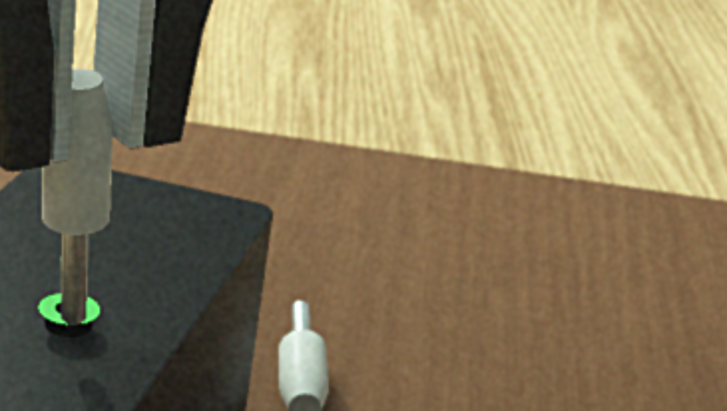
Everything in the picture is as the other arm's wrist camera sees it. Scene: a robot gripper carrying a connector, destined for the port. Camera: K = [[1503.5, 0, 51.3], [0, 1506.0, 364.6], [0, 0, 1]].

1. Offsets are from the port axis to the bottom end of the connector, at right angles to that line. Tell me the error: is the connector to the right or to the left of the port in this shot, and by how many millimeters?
To the right, 0.7 millimeters
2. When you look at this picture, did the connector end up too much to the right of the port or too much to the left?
right
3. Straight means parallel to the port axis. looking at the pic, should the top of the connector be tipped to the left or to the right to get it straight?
right
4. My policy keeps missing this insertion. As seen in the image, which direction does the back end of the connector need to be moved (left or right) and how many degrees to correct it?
Right, 2 degrees
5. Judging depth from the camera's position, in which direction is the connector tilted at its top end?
Toward the camera's position
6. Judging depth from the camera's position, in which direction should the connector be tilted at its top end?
Away from the camera's position
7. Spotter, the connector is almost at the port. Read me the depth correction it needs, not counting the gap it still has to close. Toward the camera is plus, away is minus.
-6.9 mm
